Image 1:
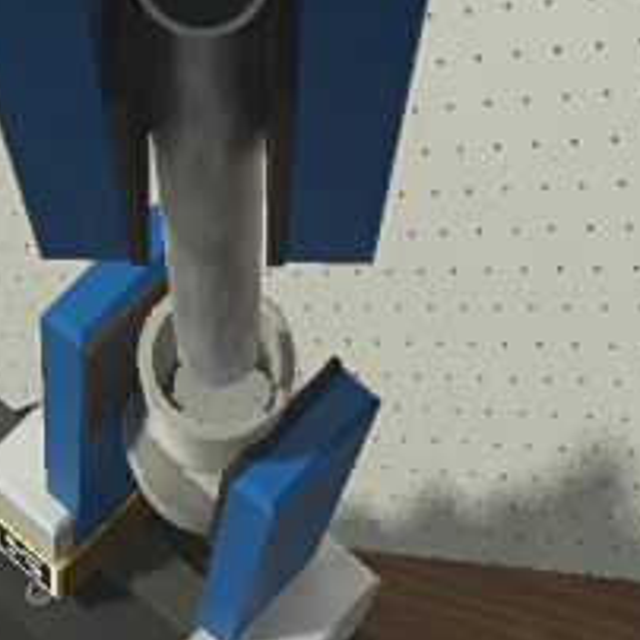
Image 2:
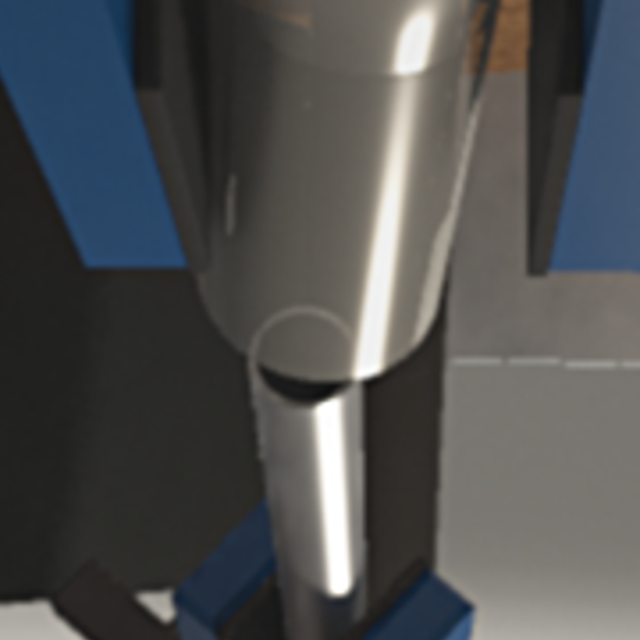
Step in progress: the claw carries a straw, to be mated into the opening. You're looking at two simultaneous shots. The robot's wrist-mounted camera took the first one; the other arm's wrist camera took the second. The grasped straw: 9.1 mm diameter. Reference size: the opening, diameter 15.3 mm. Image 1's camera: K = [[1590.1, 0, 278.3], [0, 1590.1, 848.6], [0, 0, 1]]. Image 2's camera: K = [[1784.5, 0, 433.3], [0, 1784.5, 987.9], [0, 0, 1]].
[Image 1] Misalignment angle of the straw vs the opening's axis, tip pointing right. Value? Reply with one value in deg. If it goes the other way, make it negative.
+1

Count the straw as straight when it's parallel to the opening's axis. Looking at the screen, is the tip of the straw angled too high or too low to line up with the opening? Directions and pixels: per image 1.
Too low

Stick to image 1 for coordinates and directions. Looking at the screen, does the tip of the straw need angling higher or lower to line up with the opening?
Higher

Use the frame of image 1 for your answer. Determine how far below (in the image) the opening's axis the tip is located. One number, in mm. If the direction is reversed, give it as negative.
+1

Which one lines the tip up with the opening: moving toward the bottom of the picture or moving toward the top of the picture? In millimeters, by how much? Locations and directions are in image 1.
up, 1 mm

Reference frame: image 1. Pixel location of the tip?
(217, 347)

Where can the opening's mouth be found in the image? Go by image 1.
(217, 358)

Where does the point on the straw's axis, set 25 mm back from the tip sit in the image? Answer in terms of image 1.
(214, 258)

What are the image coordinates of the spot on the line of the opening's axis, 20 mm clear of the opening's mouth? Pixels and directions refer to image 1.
(216, 322)

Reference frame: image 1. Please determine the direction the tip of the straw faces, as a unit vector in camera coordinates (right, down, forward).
[-0.02, 0.03, 1.00]

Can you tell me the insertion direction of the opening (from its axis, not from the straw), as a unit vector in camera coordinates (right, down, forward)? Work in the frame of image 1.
[-0.04, -0.12, 0.99]

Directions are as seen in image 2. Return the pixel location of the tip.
(304, 357)

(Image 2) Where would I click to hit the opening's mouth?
(318, 278)

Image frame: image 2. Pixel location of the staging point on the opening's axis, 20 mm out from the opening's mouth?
(301, 425)

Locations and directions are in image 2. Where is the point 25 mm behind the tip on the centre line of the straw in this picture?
(315, 493)

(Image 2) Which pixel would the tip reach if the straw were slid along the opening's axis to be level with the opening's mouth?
(312, 282)

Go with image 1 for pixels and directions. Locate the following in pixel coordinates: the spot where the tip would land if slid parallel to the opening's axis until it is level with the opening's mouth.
(217, 363)
